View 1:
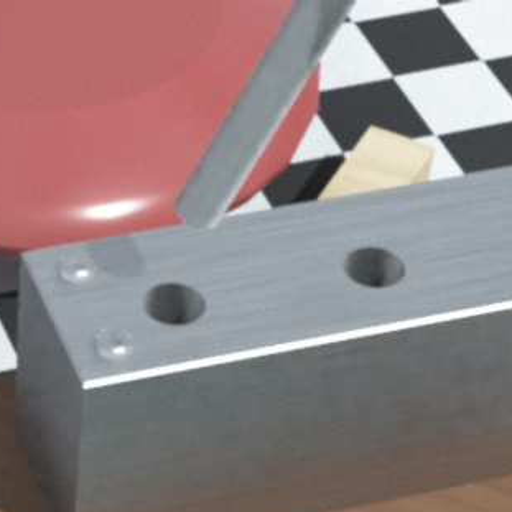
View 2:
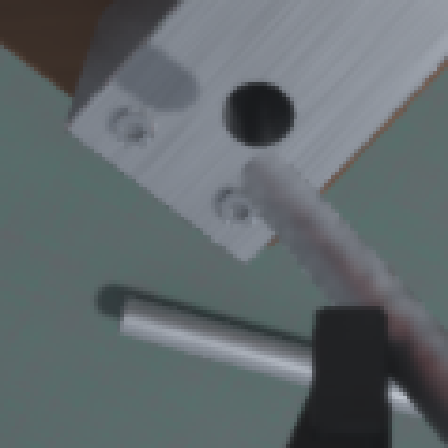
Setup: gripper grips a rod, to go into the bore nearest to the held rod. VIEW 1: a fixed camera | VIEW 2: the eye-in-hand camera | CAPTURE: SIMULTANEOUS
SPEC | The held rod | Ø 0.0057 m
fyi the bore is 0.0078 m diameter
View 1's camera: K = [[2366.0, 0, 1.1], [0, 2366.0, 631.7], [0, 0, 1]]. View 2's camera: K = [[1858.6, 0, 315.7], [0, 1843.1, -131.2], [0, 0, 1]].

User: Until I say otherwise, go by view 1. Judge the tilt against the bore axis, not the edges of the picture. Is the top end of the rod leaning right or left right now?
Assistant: Right
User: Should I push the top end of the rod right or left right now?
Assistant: Left
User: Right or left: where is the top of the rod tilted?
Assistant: right
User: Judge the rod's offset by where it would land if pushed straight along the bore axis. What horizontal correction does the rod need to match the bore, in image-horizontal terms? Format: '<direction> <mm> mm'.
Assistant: left 1.3 mm
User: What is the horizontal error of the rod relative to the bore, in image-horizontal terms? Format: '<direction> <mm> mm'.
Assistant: right 1.3 mm
